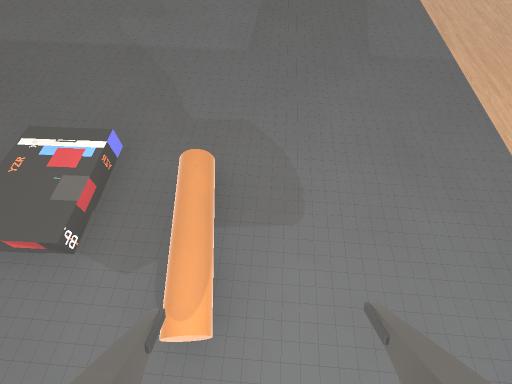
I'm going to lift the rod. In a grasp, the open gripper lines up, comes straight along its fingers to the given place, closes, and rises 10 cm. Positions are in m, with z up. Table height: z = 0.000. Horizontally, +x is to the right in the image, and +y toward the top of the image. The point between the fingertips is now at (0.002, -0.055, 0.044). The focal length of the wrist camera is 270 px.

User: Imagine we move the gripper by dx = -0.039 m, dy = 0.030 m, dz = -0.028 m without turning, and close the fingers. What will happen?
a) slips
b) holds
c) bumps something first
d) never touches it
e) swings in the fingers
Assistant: b

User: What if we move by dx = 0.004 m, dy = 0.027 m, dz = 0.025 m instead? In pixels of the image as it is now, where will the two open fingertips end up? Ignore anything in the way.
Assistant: (170, 222) and (381, 217)

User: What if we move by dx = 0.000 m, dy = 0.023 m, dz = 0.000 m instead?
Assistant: (175, 256) and (352, 251)
